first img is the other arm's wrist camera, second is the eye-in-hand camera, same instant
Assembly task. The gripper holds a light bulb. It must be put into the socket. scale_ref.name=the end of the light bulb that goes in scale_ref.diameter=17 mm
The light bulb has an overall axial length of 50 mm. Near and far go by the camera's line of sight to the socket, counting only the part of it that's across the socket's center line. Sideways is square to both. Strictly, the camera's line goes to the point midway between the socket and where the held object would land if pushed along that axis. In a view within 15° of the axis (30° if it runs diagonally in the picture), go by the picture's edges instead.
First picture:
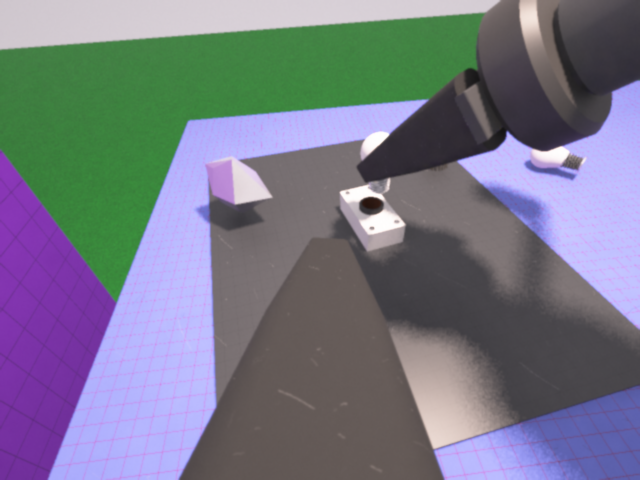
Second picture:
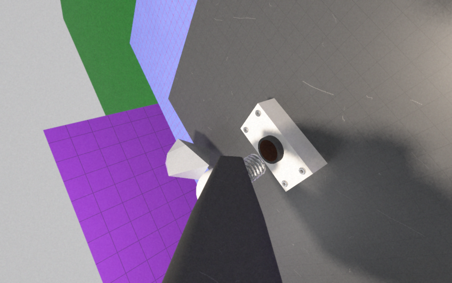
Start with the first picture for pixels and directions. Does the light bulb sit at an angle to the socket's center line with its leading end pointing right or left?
right

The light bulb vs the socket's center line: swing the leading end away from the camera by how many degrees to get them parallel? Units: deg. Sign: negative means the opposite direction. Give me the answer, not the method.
-7

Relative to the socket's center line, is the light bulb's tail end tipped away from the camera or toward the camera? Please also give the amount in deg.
7° toward

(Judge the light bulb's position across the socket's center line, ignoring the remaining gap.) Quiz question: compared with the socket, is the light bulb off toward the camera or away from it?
Toward it

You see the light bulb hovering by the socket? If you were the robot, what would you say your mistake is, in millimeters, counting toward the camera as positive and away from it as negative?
+3.5 mm
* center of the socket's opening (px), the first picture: x=371, y=203
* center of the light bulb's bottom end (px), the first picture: x=379, y=188
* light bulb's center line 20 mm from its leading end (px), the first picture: x=379, y=168
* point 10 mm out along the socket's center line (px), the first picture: x=372, y=193
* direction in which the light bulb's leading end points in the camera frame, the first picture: [0.12, 0.63, 0.77]
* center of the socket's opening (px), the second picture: x=268, y=150
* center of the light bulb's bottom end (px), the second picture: x=257, y=163
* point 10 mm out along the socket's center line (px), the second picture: x=259, y=155
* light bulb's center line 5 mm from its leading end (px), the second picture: x=252, y=167
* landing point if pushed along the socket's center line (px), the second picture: x=274, y=154
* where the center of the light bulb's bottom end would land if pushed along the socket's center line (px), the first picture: x=377, y=206

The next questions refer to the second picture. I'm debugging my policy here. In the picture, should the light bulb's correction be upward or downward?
Upward

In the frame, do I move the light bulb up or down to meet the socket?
up
